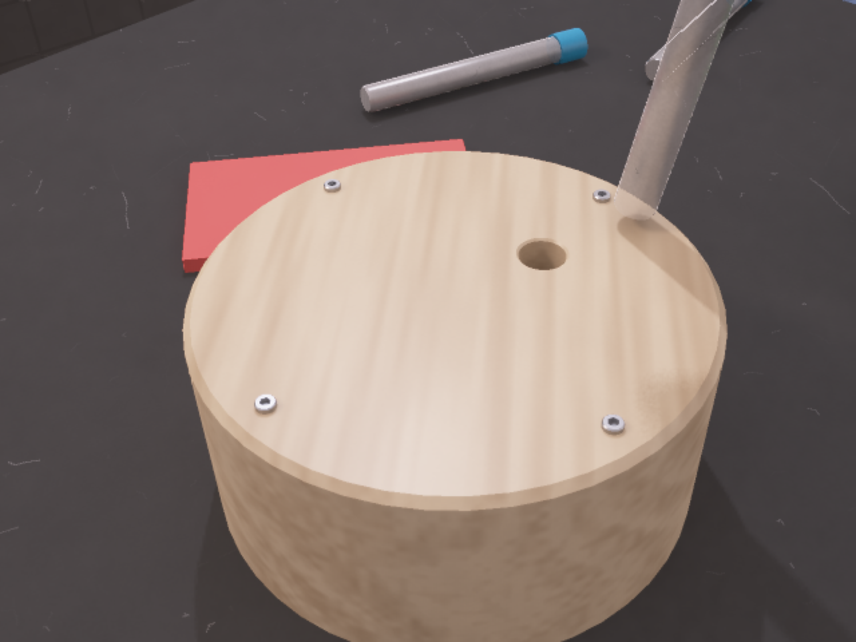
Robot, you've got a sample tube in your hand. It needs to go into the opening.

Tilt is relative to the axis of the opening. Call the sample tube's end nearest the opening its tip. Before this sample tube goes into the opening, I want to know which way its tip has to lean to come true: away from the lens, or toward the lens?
Away from the lens
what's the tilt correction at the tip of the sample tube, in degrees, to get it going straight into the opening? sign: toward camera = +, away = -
-3°
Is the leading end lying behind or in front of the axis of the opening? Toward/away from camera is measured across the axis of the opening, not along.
behind
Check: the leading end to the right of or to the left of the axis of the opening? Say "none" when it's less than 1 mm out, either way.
right
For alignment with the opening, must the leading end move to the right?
no
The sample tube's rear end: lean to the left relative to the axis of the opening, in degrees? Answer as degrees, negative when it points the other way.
-10
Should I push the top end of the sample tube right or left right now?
Left
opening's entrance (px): (542, 253)
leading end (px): (633, 208)
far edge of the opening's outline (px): (544, 239)
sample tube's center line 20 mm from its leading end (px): (662, 127)
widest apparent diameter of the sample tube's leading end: 39 px
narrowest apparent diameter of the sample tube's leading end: 20 px
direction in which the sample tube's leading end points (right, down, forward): [-0.16, 0.75, 0.64]
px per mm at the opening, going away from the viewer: 2.9
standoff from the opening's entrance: 3.1 mm
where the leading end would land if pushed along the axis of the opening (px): (632, 220)
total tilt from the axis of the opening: 11 degrees
